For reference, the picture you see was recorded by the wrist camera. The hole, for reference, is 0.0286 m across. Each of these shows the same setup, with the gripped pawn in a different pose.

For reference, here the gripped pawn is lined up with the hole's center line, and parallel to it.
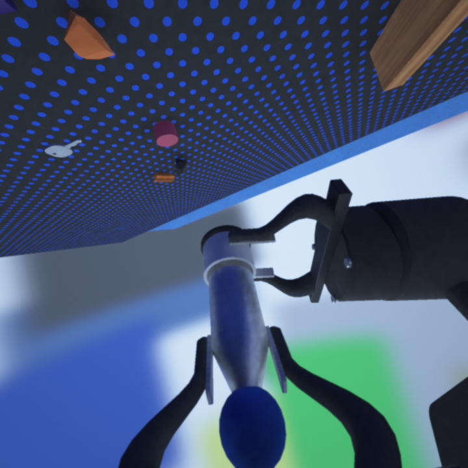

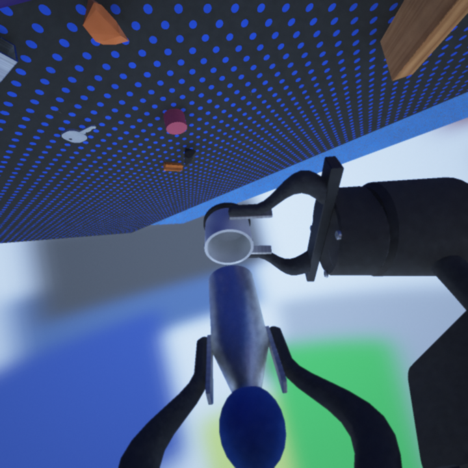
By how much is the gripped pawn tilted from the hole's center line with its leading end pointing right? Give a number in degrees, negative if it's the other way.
-3

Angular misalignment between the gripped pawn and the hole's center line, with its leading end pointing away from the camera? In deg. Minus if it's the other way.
1

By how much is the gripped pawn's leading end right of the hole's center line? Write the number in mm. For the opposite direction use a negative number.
-0.7

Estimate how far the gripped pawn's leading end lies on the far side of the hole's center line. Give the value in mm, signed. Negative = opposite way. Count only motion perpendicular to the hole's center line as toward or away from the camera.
6.0

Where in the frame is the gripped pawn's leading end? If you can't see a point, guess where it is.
(230, 279)

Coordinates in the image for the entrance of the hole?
(229, 248)

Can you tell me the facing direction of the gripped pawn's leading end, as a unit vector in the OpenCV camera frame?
[-0.10, -0.64, 0.77]

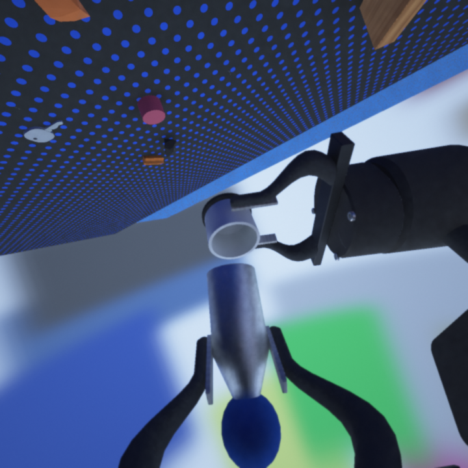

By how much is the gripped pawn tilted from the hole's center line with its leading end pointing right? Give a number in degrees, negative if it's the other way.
6

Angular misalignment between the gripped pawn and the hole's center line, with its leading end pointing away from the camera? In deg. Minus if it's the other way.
-17

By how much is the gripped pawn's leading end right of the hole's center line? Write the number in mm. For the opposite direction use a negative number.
-6.5

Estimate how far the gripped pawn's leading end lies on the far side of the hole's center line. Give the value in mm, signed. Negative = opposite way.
1.6

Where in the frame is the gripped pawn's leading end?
(230, 271)

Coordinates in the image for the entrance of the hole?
(234, 242)

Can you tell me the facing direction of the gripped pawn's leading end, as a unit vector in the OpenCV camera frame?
[-0.11, -0.87, 0.47]

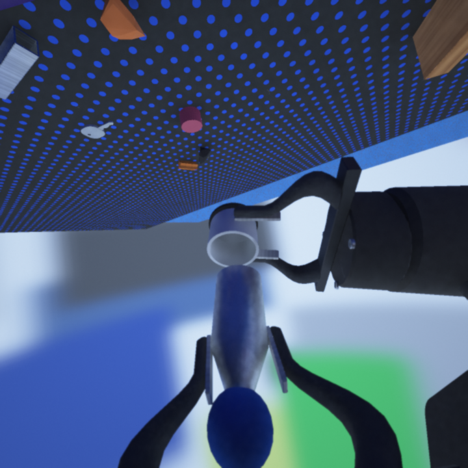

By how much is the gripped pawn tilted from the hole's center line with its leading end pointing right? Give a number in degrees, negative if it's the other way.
0

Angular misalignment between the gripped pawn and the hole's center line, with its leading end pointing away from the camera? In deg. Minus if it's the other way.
0

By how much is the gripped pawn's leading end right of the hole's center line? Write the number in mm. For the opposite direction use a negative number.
3.6

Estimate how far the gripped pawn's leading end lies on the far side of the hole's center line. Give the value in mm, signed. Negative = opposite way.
9.6

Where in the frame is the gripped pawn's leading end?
(238, 278)

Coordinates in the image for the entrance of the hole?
(232, 250)

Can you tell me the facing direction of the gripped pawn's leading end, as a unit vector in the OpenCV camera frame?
[0.04, -0.65, 0.76]

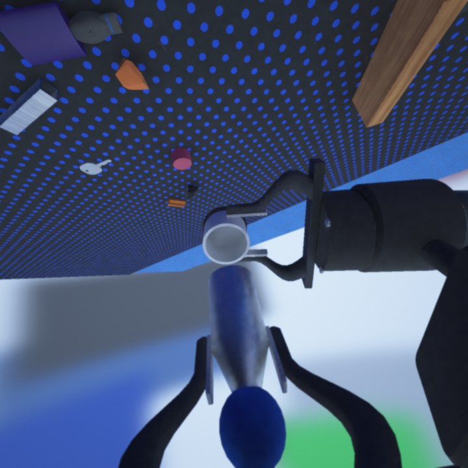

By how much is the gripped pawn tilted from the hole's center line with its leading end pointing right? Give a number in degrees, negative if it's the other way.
-2

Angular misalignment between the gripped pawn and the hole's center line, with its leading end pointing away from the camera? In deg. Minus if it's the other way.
-13

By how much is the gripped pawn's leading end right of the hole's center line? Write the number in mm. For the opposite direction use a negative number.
0.8

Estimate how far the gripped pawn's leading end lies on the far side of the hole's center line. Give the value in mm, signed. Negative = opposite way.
9.8

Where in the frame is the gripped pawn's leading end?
(230, 279)

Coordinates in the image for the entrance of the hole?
(226, 244)

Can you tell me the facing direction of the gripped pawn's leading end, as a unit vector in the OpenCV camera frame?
[-0.10, -0.64, 0.77]
